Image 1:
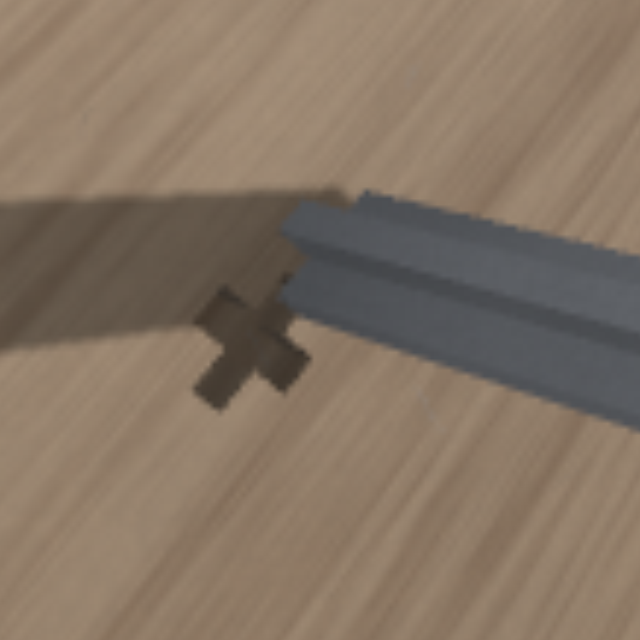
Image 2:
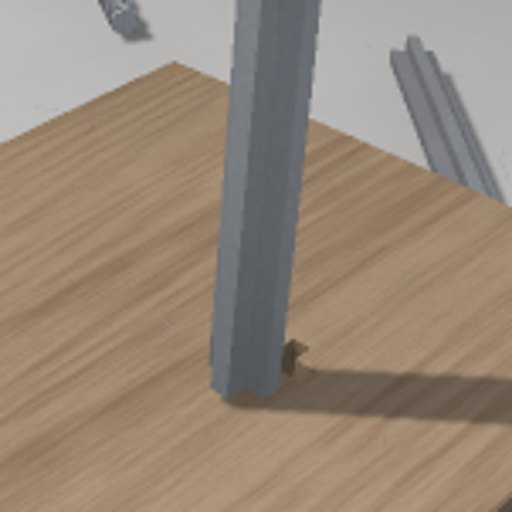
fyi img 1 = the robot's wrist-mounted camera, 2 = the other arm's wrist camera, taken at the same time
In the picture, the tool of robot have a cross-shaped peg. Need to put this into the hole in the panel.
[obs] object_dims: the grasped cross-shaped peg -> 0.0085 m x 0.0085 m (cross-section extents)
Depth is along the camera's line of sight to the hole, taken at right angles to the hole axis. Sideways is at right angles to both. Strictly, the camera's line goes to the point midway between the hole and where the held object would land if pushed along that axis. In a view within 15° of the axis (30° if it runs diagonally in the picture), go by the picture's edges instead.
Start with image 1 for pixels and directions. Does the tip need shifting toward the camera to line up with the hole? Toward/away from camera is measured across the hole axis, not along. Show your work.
Image 1: tip at (333, 252), hole at (254, 340)
Image 2: tip at (243, 377), hole at (278, 359)
Let g be the gap along the axis, d the offset away from image 1's camera, and s the offset downward in image 1
s ≈ -6.6 mm
In image 1 it looks 2.0 mm out along the axis: 0.56 g + 0.83 d + 0.04 s = 2.0
In image 2 it looks -2.2 mm out along the axis: 0.8 g + 0.2 d + 0.57 s = -2.2
Solving: g = 1.5 mm, d = 1.7 mm
Answer: yes
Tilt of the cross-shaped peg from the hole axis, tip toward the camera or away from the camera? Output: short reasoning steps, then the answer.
If it were straight, the cross-shaped peg would be seen about 35° from end-on
It's seen about 33° from end-on
Its rear end leans 35 - 33 = 2° toward the camera, so its tip points away from the camera
Answer: away
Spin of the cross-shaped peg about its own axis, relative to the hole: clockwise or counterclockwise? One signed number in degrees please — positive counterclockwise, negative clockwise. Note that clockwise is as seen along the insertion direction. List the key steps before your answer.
Across its tip, its midline runs from (289, 307) to (376, 200)
Matched to the hole, that would run from (289, 307) to (376, 200)
So it's rolled about 0°
Answer: 0
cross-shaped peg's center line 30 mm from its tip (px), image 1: (631, 338)
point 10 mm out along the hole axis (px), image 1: (346, 372)
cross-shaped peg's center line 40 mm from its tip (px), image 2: (272, 65)
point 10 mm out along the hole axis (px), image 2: (282, 290)
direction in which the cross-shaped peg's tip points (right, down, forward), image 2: [-0.03, 0.75, 0.66]
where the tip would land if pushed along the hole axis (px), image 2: (242, 387)
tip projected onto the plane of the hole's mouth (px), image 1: (321, 249)
